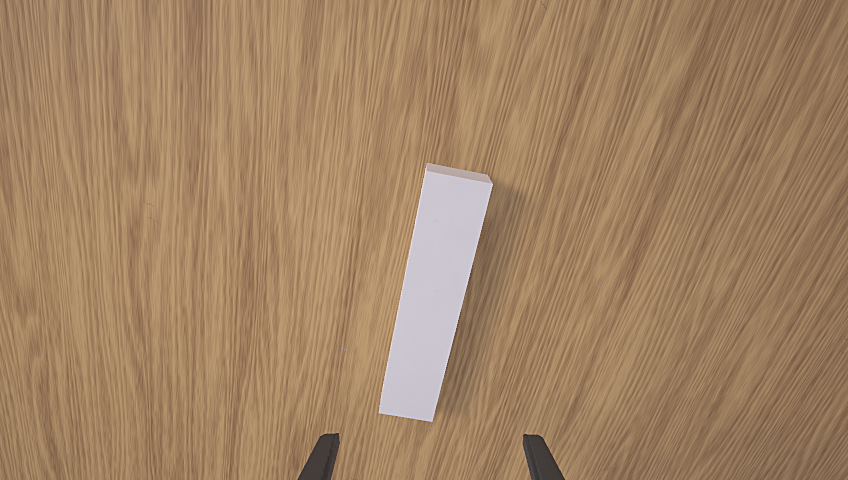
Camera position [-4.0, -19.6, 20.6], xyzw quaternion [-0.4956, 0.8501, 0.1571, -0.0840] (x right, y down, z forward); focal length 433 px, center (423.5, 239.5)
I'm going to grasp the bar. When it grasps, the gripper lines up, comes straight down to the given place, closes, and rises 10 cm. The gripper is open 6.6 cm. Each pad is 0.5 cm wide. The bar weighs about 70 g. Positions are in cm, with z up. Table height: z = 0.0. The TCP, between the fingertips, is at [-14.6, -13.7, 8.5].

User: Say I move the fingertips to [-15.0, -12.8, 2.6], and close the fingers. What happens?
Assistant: The fingers miss it, and close on air.
